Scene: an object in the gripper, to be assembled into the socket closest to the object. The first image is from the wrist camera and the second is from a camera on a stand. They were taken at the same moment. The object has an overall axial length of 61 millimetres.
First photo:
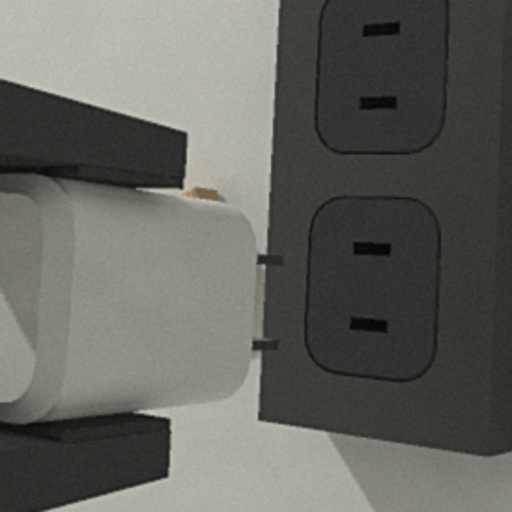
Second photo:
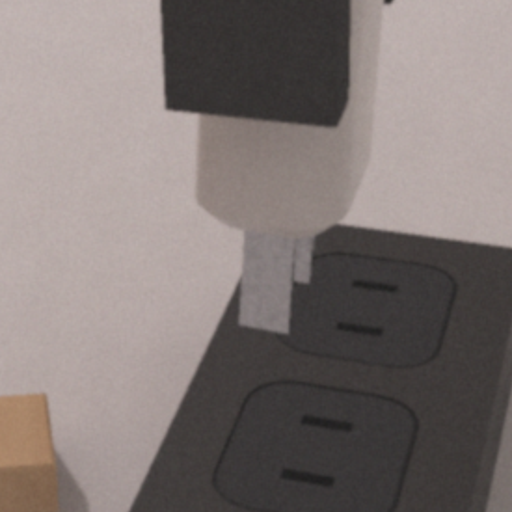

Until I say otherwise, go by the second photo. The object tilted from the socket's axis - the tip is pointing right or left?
Left
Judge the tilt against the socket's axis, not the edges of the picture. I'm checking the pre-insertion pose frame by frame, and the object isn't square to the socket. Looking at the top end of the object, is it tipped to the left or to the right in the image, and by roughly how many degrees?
To the right, about 2°
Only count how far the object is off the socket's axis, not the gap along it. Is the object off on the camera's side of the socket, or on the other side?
the camera's side
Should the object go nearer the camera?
No
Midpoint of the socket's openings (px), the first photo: (370, 286)
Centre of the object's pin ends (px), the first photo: (264, 301)
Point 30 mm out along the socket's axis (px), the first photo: (276, 283)
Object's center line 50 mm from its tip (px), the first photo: (53, 296)
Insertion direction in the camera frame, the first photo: [0.61, 0.11, 0.78]
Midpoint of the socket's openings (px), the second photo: (317, 450)
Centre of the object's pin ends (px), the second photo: (275, 303)
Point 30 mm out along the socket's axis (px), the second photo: (323, 259)
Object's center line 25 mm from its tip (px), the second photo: (286, 132)
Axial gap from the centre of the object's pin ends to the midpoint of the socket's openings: 24 mm
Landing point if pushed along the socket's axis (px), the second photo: (272, 455)
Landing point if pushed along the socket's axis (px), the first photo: (340, 302)
